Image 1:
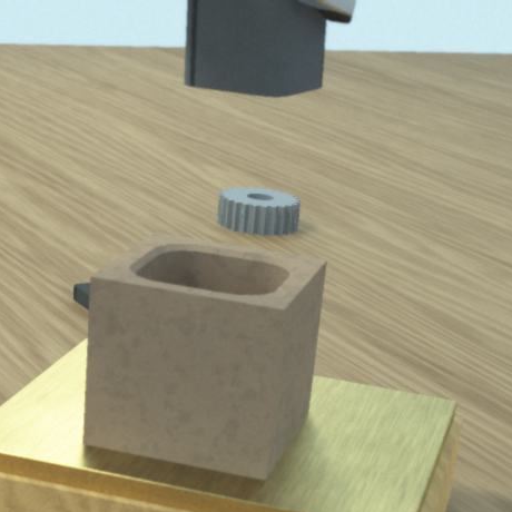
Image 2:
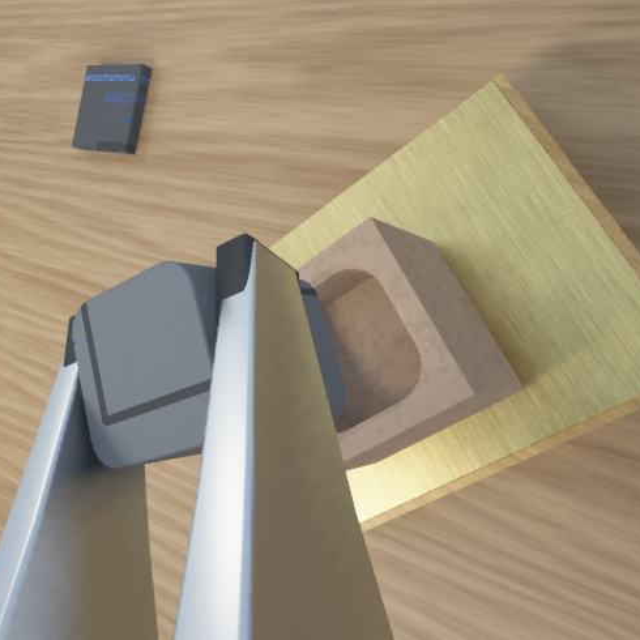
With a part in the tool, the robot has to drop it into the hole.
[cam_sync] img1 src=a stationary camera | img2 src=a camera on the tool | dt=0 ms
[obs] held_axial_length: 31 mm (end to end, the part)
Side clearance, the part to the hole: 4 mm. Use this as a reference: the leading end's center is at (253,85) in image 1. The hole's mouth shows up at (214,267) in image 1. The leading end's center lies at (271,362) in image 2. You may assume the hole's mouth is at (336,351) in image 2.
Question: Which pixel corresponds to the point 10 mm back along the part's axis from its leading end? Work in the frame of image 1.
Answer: (256,36)

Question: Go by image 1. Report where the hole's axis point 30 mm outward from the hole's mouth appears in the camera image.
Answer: (225,136)

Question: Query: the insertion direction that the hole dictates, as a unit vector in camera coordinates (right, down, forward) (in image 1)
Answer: [-0.09, 0.92, 0.39]

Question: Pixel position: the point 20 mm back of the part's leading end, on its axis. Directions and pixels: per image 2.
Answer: (194,365)

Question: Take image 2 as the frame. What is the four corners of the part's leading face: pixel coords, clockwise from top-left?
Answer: (201,317), (311,270), (354,417), (233,449)

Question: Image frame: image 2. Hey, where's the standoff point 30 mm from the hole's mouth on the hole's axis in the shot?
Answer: (264,348)

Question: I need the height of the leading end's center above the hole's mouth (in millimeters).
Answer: 42.7

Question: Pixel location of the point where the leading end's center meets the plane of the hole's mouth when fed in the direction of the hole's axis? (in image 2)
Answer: (376,363)

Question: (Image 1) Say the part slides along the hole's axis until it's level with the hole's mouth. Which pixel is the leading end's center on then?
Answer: (235,280)

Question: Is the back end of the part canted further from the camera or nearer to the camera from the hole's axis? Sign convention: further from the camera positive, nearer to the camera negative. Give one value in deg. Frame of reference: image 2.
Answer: 1.9

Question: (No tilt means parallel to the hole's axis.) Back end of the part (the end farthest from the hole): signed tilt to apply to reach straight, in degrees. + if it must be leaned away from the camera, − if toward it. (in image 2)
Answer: -1.9°

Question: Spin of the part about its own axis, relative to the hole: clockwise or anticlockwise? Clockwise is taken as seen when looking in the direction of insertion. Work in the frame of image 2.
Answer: Clockwise

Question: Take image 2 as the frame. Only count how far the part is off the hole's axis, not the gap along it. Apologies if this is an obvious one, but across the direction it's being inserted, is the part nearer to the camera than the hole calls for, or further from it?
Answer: nearer

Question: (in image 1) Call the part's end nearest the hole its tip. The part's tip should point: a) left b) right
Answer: a
